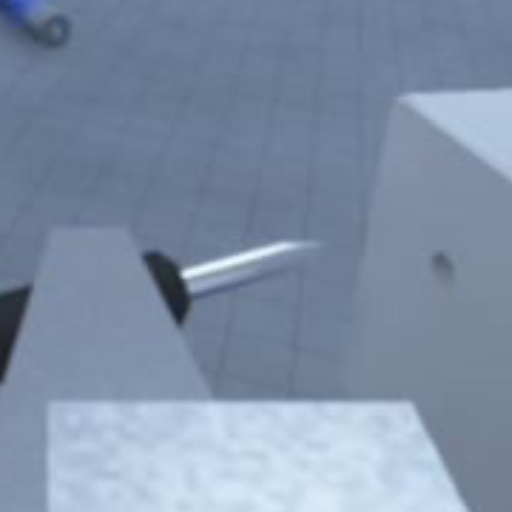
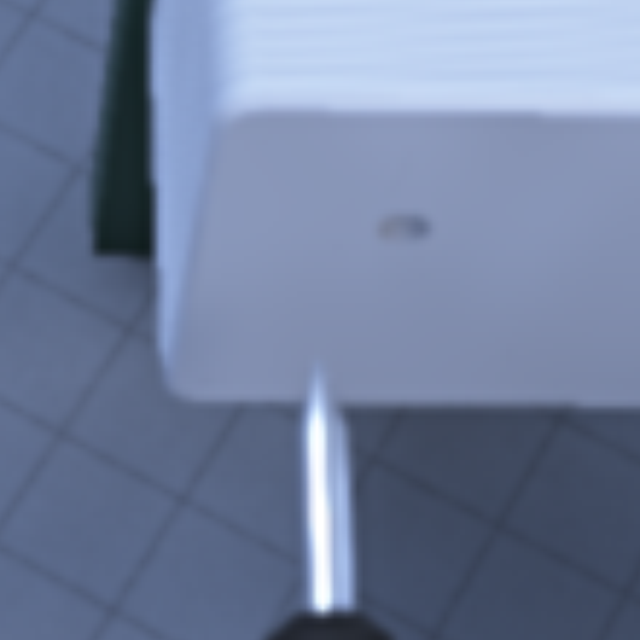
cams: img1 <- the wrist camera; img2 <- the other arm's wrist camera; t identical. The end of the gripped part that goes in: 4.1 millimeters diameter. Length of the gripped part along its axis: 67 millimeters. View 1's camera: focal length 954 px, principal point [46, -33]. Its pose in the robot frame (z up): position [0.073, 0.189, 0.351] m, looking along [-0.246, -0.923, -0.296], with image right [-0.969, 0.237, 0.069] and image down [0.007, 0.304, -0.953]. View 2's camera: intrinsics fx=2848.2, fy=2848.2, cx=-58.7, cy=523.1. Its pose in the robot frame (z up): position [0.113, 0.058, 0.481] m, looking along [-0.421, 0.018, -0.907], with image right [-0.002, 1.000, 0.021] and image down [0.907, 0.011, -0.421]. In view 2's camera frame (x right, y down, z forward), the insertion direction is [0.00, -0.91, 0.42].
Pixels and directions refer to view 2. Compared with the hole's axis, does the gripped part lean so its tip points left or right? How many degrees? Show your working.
Tip at [318, 360]
20 mm back along its center line: [327, 606]
If it were straight, that would be at [332, 590]
The difference has a component of 6.7 px left
At about 13.02 px/mm, that's 6.7 / 13.02 = 0.5 mm
Its tail end leans asin(0.5 / 20) = 1° that way, so its tip points right
So: 1° right

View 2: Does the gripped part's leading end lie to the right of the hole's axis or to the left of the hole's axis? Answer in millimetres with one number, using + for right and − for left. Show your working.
Tip at [318, 360], hole at [402, 229]
Gap along the axis ≈ 12.3 mm
Pushed straight in, it lands at [310, 227]
Its miss has a component of 91.9 px left
Scale that way ≈ 12.39 px/mm
Offset = 91.9 / 12.39 = 7.4 mm
So: -7.4

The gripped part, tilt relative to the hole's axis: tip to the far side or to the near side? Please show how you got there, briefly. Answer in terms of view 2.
If it were straight, the gripped part would be seen about 62° from end-on
It's seen about 74° from end-on
Its tail end leans 74 - 62 = 12° to the far side, so its tip points to the near side
So: near side
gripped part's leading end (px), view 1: [327, 244]
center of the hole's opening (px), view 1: [442, 270]
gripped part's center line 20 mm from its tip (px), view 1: [186, 284]
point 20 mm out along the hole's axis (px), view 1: [302, 284]
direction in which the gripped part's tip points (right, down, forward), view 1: [0.96, -0.20, 0.19]
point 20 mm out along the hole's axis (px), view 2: [419, 448]
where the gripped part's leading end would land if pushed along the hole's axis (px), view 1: [408, 237]
